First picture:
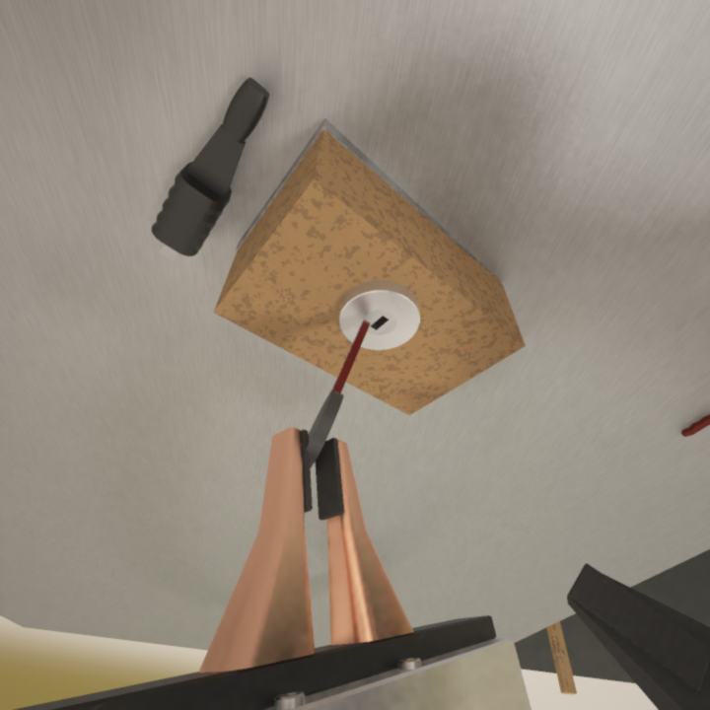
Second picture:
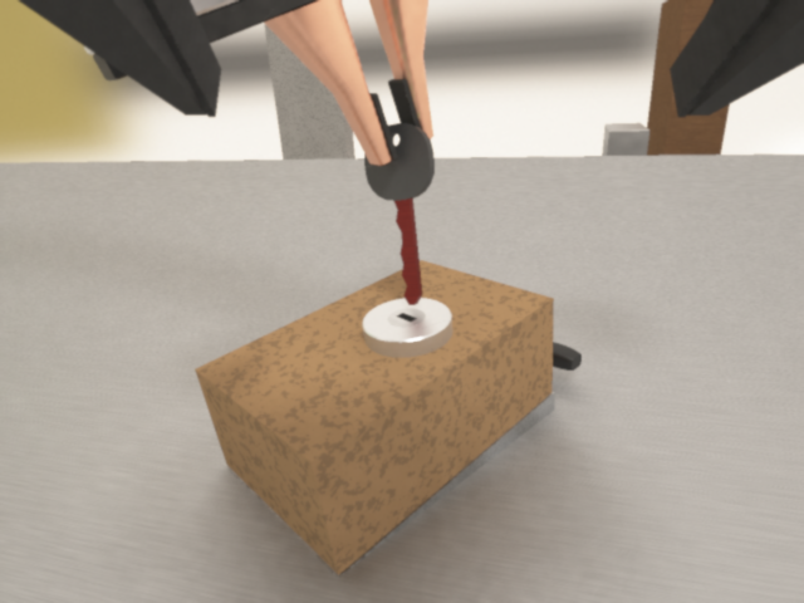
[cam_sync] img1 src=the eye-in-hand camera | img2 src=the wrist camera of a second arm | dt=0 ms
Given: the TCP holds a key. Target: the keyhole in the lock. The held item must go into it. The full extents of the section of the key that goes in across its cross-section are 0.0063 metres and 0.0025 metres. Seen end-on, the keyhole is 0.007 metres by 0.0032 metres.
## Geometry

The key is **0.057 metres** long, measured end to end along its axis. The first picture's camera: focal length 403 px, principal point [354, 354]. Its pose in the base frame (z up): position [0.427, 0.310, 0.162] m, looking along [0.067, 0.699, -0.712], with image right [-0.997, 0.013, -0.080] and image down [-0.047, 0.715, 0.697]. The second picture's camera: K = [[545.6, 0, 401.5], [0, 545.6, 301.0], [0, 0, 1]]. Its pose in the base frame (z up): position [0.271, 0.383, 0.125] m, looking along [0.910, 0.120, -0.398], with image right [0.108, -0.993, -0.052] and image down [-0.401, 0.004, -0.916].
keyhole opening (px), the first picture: [379, 323]
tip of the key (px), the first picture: [366, 322]
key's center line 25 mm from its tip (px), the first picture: [342, 376]
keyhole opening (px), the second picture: [406, 317]
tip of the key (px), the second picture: [413, 304]
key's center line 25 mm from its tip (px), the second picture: [405, 227]
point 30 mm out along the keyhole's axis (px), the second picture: [395, 229]
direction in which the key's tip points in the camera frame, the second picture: [0.11, 0.98, 0.16]
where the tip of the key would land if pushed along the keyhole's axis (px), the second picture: [414, 310]
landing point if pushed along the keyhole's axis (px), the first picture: [366, 318]

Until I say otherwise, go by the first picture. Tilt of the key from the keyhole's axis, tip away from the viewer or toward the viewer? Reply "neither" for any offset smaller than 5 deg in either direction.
neither

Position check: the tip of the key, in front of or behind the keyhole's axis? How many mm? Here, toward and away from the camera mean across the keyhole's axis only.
2 mm in front

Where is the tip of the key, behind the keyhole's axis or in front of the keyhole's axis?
in front

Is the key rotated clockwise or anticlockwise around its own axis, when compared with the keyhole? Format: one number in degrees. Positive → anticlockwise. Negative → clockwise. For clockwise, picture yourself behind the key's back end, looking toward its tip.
+20

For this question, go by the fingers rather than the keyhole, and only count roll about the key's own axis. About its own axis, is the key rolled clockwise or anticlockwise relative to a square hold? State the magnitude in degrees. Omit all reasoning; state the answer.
31 deg anticlockwise

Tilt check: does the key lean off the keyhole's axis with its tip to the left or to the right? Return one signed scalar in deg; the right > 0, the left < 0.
+17
